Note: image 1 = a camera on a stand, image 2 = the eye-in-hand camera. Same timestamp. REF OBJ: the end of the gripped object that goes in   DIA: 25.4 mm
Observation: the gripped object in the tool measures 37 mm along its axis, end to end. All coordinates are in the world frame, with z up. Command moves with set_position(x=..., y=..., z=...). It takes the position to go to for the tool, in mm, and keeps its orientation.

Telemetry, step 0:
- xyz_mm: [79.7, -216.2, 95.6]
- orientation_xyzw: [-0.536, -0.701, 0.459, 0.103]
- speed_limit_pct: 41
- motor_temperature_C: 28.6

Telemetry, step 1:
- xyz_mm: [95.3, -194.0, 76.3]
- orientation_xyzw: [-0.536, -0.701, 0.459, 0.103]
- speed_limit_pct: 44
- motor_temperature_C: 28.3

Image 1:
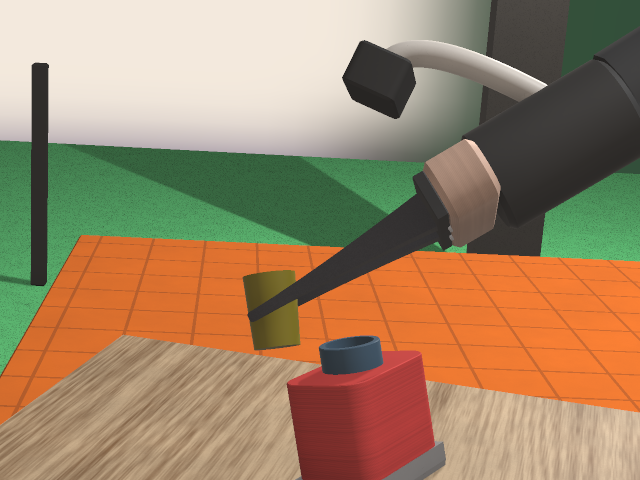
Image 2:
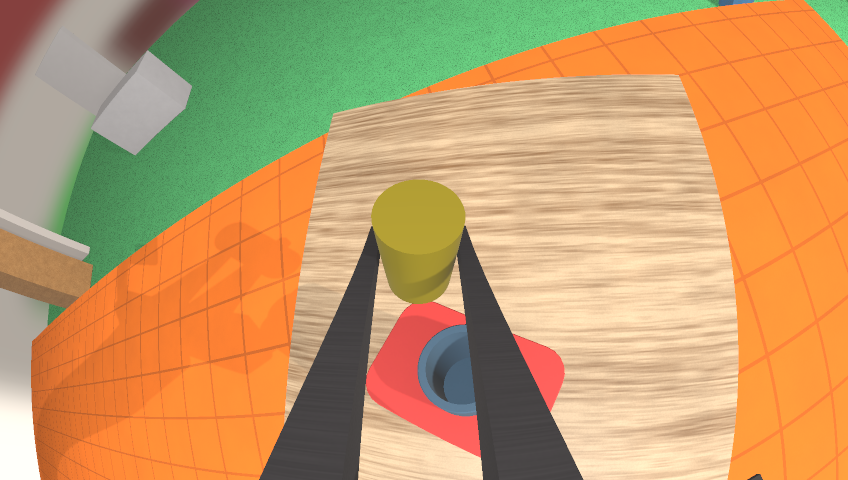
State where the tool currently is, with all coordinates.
[95.3, -194.0, 76.3]
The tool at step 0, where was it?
[79.7, -216.2, 95.6]
